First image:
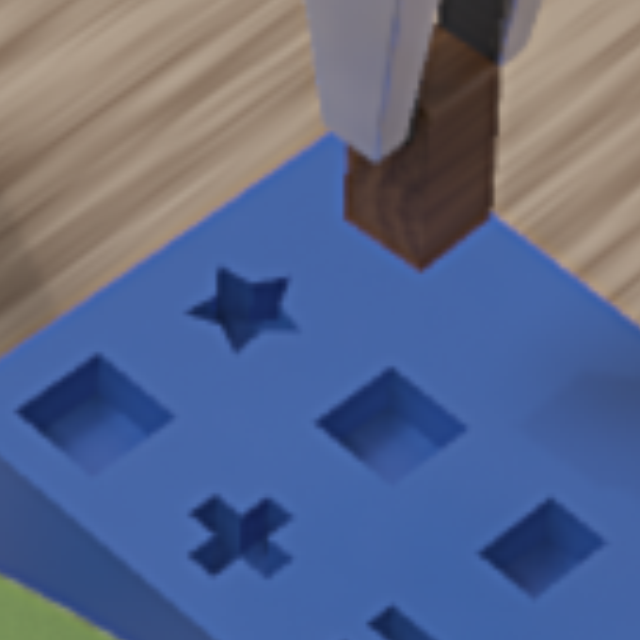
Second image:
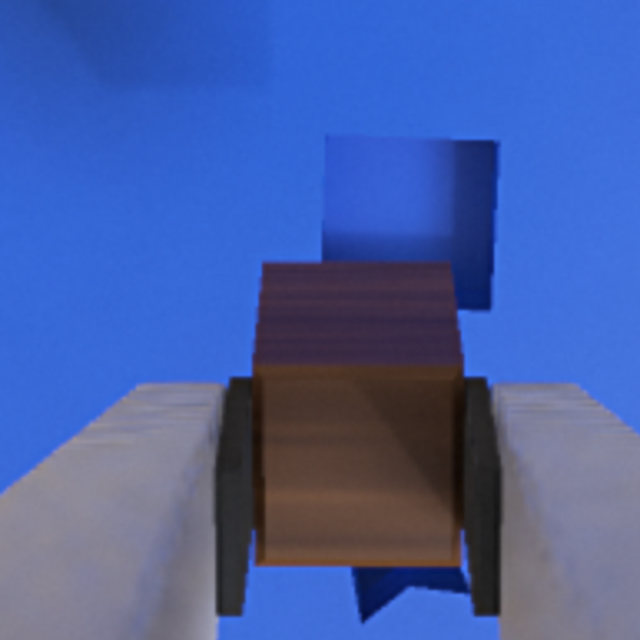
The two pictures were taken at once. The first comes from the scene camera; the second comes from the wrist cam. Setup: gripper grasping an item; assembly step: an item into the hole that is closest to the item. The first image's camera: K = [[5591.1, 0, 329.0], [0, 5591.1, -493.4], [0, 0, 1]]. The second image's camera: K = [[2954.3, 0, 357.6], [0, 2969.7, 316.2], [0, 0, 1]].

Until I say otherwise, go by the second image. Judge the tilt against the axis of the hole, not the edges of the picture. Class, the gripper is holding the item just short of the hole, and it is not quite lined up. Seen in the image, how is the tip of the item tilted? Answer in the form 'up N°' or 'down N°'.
up 2°
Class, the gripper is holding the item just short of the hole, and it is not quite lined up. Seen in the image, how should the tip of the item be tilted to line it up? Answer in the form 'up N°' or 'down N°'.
down 2°
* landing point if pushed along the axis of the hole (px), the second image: (356, 250)
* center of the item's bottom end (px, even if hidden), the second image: (356, 348)
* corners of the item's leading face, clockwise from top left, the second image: (273, 269), (438, 268), (437, 427), (274, 427)
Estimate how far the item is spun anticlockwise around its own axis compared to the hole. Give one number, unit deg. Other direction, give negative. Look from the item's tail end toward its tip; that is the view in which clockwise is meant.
+2
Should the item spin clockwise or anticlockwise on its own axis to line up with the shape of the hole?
clockwise
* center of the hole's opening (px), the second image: (409, 223)
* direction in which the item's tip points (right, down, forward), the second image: [-0.01, -0.26, 0.97]
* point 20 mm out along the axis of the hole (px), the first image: (401, 315)
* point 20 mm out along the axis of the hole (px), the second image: (413, 280)
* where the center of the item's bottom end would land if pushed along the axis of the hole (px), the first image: (401, 397)
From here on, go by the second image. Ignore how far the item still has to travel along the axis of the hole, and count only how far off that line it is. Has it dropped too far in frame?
Yes
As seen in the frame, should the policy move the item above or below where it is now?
Above
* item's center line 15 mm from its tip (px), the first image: (422, 133)
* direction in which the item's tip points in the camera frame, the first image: [-0.03, 0.77, 0.63]
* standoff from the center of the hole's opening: 32 mm
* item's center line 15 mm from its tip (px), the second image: (357, 413)
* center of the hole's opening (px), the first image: (391, 425)
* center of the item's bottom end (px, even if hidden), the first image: (417, 222)
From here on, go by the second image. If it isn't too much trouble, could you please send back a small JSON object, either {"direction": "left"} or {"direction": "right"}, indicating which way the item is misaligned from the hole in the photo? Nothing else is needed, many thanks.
{"direction": "left"}
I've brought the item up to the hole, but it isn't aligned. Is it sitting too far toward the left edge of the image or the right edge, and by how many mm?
The left edge, 4 mm
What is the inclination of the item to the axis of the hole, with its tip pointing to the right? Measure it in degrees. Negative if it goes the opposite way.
0
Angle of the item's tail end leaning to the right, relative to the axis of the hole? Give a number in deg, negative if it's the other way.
0
